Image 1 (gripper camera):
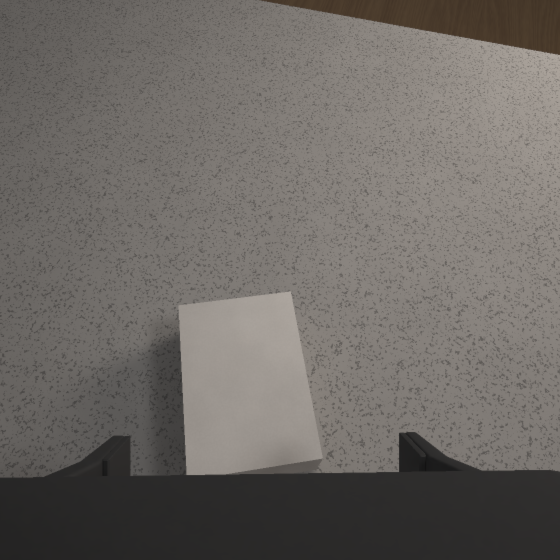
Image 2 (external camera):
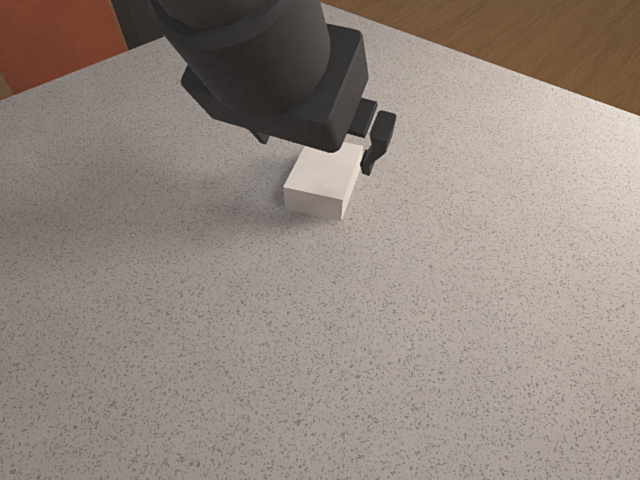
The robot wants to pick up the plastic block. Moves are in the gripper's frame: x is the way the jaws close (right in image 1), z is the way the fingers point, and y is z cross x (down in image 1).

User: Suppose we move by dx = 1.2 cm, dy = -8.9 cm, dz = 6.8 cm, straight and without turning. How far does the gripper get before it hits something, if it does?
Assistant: All the way

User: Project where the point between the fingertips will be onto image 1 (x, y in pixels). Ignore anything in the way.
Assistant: (290, 221)

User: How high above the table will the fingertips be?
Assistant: 7.0 cm
